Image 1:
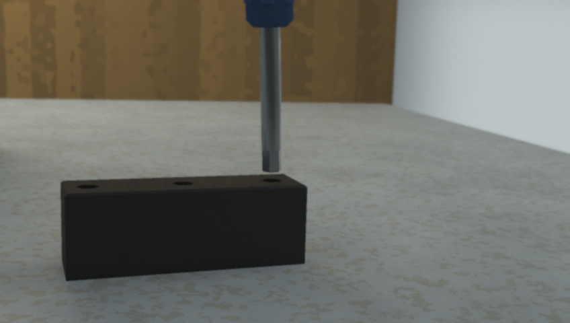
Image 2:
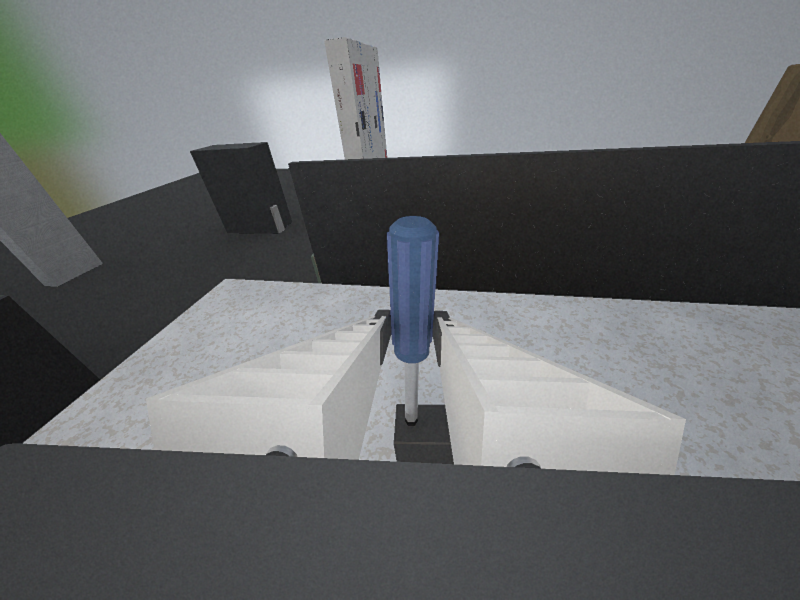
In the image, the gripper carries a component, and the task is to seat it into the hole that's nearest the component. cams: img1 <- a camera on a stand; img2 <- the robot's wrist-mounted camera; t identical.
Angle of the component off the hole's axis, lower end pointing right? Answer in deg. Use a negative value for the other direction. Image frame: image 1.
2
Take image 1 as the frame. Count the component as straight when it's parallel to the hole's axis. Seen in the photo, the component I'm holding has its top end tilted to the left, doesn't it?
Yes
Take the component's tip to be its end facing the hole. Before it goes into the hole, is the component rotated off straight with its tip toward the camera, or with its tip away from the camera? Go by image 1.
It's rotated with its tip away from the camera.
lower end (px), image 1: (271, 170)
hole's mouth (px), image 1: (271, 180)
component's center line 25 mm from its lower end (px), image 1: (270, 115)
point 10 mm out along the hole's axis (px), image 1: (272, 158)
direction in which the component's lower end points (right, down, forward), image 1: [0.01, 0.98, 0.21]
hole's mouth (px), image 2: (411, 420)
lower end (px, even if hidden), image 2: (411, 417)
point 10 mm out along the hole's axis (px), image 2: (410, 412)
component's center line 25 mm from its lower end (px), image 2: (411, 395)
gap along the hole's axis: 4 mm
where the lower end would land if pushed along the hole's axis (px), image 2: (411, 420)
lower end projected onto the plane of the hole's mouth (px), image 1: (271, 180)
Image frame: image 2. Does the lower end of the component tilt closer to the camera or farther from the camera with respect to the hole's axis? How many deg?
2° closer
